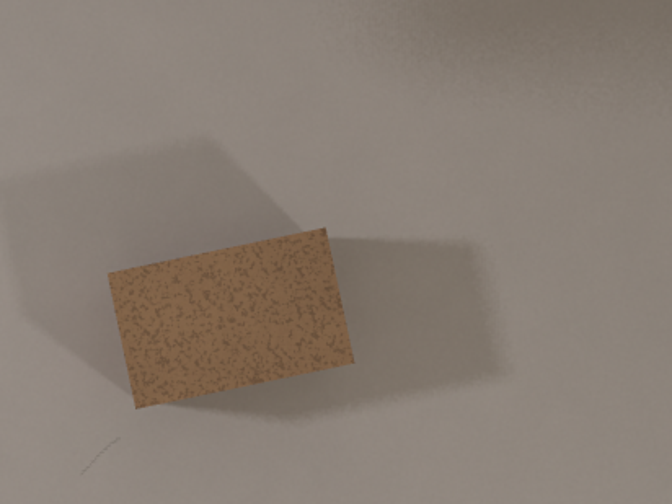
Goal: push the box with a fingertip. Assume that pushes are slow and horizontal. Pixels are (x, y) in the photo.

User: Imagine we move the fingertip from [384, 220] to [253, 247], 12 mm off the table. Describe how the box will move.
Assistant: It slides, and turns counterclockwise by about 30° (seen from above).
